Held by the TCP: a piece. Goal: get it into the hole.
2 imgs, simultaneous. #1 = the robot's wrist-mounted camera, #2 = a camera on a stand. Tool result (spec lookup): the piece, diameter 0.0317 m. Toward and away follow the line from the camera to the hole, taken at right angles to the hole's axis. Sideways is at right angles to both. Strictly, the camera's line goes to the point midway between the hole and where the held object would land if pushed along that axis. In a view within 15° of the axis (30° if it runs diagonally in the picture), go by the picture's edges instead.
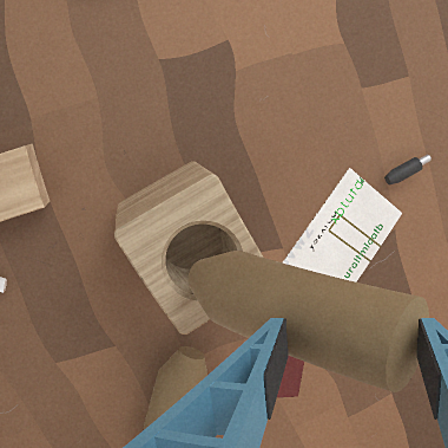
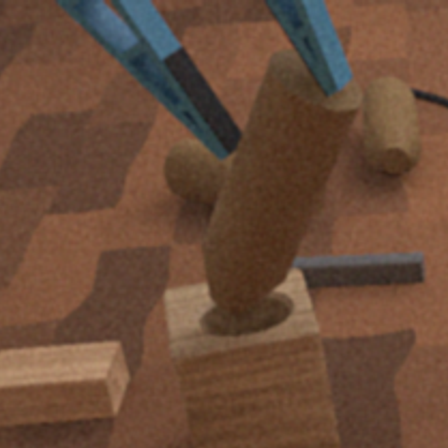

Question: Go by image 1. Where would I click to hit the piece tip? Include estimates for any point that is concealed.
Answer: (201, 276)
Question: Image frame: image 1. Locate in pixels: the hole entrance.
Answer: (203, 261)
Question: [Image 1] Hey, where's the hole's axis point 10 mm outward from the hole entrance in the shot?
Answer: (207, 268)
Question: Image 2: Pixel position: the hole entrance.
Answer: (243, 312)
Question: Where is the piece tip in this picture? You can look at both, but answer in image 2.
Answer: (229, 298)
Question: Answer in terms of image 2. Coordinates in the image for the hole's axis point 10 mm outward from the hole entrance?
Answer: (238, 287)
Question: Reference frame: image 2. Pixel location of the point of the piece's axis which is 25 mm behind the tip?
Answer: (250, 245)
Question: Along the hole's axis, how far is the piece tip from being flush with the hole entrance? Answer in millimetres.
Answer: 8 mm
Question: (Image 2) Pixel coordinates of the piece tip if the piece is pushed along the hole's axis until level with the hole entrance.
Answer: (233, 317)
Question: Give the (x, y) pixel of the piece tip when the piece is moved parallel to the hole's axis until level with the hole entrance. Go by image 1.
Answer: (198, 270)
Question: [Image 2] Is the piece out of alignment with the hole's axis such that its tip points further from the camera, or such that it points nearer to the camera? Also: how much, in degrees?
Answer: 16.6 degrees further
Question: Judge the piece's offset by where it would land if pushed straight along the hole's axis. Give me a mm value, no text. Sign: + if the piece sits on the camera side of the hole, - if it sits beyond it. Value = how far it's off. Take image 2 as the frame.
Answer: 2
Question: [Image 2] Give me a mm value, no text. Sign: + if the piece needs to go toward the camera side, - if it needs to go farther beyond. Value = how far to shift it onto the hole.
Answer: -2
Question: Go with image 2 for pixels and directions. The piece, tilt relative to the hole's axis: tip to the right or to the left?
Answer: Left
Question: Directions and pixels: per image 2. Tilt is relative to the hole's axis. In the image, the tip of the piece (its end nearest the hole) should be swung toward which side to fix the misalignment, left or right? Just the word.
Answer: right
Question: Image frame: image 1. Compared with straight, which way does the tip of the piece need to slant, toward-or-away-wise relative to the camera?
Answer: Away from the camera
